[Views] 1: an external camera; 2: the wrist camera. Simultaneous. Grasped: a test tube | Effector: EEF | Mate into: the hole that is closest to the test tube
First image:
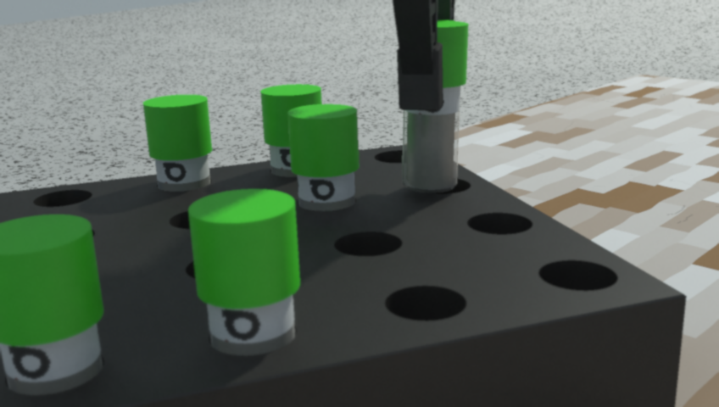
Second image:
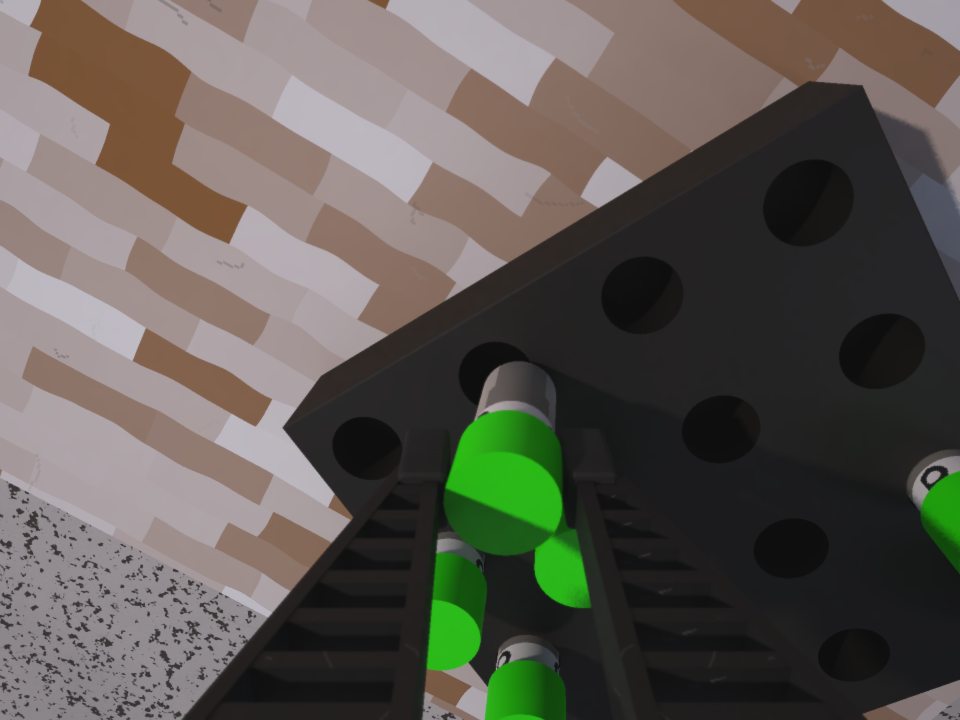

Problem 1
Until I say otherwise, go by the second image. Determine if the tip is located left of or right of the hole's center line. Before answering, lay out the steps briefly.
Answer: Tip at [519, 393], hole at [496, 377]
Gap along the axis ≈ 1.3 mm
Pushed straight in, it lands at [519, 390]
Its miss has a component of 25.3 px right
Scale that way ≈ 5.16 px/mm
Offset = 25.3 / 5.16 = 4.9 mm
Answer: right
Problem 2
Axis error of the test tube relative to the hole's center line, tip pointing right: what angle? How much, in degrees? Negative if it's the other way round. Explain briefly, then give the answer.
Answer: Tip at [519, 393]
30 mm back along its center line: [508, 468]
If it were straight, that would be at [510, 473]
The difference has a component of 3.5 px left
At about 6.45 px/mm, that's 3.5 / 6.45 = 0.5 mm
Its tail end leans asin(0.5 / 30) = 1° that way, so its tip points right
Answer: 1
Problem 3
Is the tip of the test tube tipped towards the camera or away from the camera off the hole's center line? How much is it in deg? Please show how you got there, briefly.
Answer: Tip at [519, 393]
30 mm back along its center line: [508, 468]
If it were straight, that would be at [510, 473]
The difference has a component of 4.6 px towards the camera
At about 5.6 px/mm, that's 4.6 / 5.6 = 0.8 mm
Its tail end leans asin(0.8 / 30) = 2° that way, so its tip points away from the camera
Answer: 2° away
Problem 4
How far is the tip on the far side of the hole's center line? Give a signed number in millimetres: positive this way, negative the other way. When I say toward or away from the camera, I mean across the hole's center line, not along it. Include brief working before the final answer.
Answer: The second image: tip at [519, 393], hole at [496, 377]
The first image: tip at [429, 185], hole at [442, 185]
Let g be the gap along the axis, d the offset away from the second image's camera, and s the offset to the right in the second image
s ≈ 4.9 mm
In the second image it looks 2.3 mm out along the axis: 0.4 g + 0.92 d - 0.04 s = 2.3
In the first image it looks 0.0 mm out along the axis: 0.95 g + 0.08 d - 0.29 s = 0.0
Solving: g = 1.3 mm, d = 2.1 mm
Answer: 2.1
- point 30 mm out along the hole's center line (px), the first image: [442, 70]
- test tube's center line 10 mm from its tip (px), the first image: [430, 147]
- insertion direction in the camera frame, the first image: [0.03, 0.95, 0.32]
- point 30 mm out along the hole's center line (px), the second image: [481, 452]
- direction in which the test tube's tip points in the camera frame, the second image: [0.11, -0.34, 0.93]
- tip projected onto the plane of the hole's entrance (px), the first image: [429, 190]
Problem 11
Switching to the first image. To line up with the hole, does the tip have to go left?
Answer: no
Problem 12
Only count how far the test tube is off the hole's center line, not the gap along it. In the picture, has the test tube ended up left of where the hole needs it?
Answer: Yes
